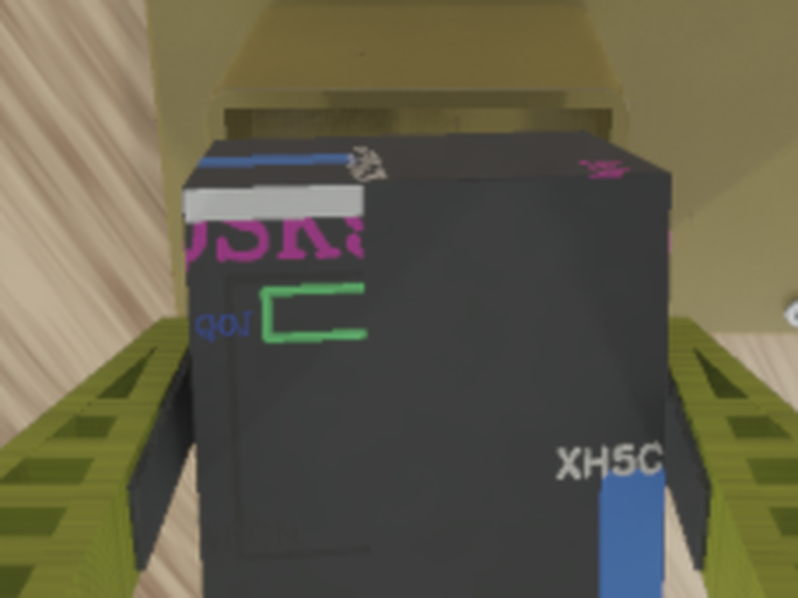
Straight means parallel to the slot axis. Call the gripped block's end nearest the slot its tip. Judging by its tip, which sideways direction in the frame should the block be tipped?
Right

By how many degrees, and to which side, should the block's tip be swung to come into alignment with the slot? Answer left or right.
6 degrees, right

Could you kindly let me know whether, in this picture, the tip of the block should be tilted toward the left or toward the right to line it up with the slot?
The tip should be tilted toward the right.

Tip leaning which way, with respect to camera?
Away from the camera.

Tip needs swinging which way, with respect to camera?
Toward the camera.

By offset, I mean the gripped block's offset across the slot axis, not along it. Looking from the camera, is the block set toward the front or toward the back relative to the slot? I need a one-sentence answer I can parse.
It is set toward the front.

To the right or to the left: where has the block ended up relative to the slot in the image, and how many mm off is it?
To the left, 2 mm
